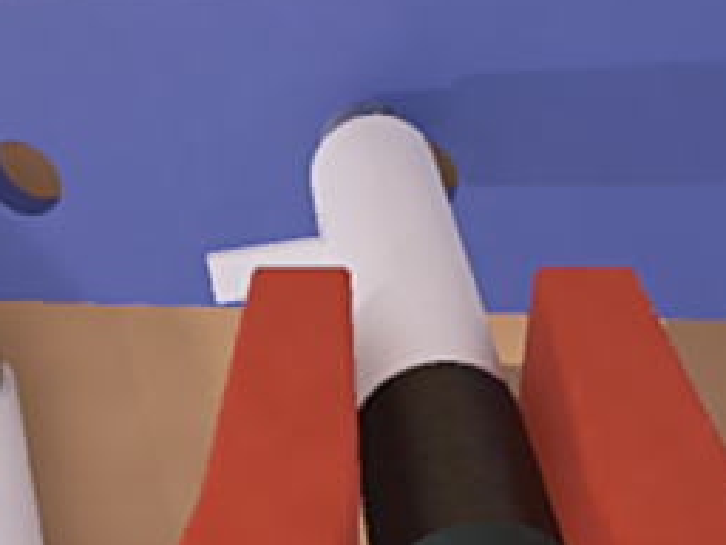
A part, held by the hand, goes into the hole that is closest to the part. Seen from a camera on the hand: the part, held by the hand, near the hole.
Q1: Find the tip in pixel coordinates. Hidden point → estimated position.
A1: (364, 141)
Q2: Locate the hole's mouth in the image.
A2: (412, 178)
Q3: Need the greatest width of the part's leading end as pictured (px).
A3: 85
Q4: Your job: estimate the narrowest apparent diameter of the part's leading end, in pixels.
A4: 78
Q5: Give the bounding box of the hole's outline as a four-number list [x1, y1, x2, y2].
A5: [368, 137, 457, 218]
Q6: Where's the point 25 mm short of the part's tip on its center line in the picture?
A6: (397, 272)
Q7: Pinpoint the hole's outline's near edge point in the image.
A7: (428, 140)
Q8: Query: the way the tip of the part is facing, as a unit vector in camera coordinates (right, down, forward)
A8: [-0.08, -0.63, 0.77]
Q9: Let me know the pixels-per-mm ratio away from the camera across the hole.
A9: 8.9
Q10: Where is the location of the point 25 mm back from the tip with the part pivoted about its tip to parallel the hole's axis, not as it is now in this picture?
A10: (305, 278)
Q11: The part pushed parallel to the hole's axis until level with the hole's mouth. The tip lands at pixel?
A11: (367, 135)
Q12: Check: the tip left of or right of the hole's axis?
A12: left
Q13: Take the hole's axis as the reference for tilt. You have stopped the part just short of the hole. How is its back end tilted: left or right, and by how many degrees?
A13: Right, 16°
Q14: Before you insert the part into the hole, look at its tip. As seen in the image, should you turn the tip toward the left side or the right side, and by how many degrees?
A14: The right side, 16 degrees
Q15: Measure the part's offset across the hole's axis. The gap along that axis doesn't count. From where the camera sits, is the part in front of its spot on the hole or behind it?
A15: in front
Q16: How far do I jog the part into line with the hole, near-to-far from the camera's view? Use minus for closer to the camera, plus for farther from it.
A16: +3 mm
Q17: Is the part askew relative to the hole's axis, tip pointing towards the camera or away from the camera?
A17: away
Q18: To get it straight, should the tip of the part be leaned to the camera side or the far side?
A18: Lean it 8° to the camera side.
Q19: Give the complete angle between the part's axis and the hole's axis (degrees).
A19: 18
